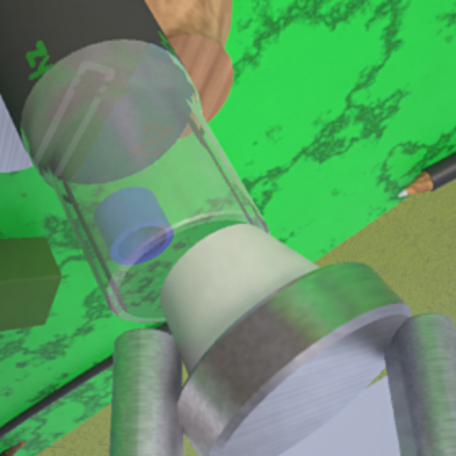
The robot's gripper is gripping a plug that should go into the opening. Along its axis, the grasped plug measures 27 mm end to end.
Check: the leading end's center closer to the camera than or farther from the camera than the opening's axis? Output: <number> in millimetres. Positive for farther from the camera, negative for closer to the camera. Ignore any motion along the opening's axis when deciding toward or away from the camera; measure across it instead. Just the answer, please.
-6.5
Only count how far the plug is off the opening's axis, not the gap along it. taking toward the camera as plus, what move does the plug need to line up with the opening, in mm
-6.5 mm
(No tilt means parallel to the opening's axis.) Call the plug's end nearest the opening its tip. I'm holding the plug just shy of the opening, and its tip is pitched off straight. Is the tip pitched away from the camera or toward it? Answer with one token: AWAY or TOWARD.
AWAY
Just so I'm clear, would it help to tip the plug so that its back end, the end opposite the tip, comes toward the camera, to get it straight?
No
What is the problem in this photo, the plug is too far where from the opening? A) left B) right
B
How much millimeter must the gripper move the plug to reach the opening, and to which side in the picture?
3.3 mm to the left
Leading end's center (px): [214, 273]
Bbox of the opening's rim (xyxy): [118, 220, 261, 318]
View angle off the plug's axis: 61°
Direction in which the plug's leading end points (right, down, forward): [-0.59, -0.74, 0.33]
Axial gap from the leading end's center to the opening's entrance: 5.4 mm
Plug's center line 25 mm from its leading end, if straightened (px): [286, 407]
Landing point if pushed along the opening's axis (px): [200, 247]
